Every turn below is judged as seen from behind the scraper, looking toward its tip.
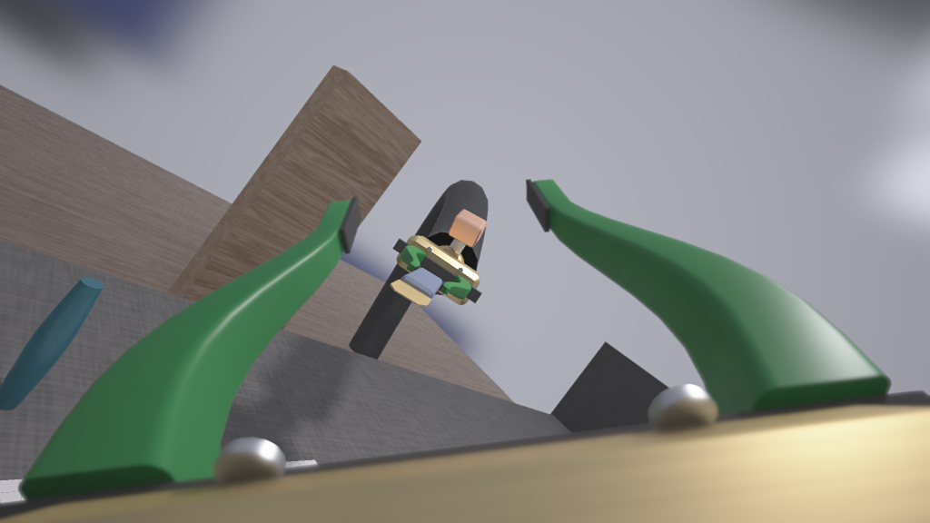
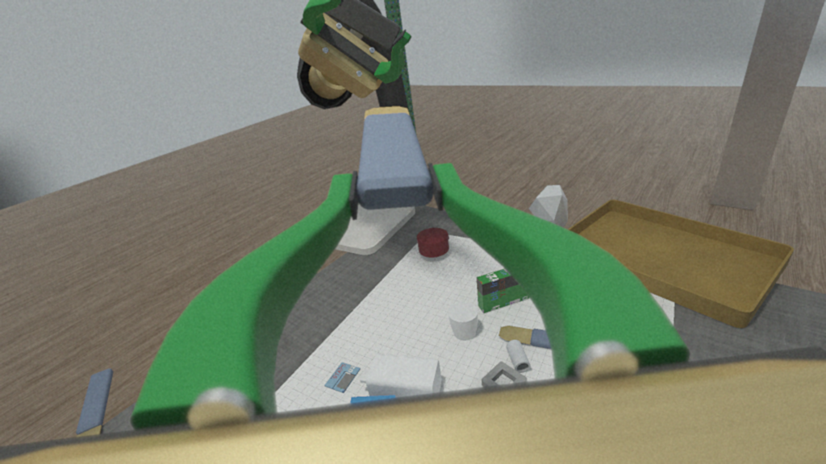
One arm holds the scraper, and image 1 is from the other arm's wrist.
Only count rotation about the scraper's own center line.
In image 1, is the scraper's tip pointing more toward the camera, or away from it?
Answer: toward
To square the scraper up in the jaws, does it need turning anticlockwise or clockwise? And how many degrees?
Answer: 2° anticlockwise
